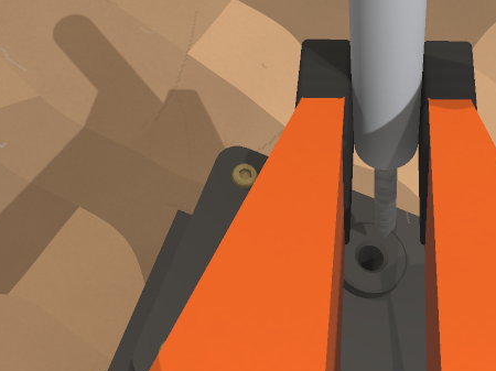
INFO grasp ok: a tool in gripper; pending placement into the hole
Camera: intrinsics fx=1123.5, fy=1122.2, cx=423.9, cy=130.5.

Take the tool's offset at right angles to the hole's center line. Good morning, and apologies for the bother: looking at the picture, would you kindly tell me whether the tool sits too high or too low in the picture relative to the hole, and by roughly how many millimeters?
Too high, by 0.6 mm
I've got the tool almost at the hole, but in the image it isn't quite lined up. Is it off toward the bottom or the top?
top
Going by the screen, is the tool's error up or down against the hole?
The error is up on the screen.
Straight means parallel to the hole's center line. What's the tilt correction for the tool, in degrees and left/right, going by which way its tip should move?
16° left
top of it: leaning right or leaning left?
left
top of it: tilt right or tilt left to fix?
right
